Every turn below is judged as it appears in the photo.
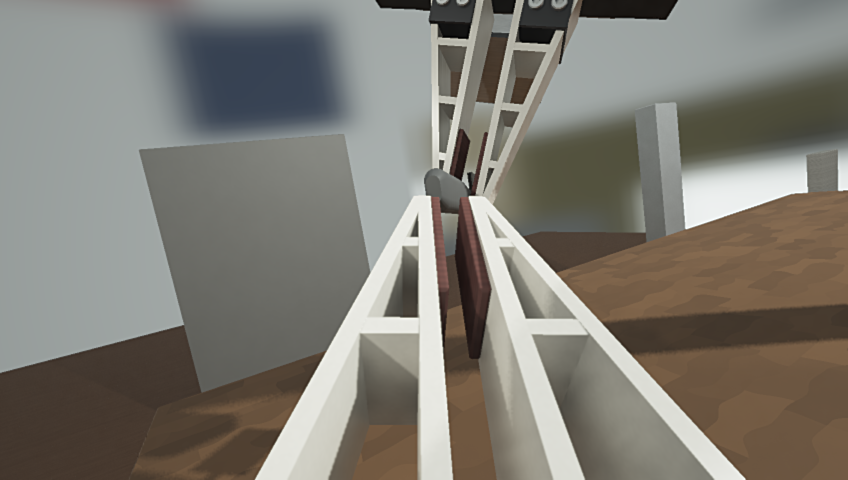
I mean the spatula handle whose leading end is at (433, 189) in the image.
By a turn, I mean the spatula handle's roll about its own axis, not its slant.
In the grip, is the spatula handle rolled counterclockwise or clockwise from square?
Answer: Counterclockwise
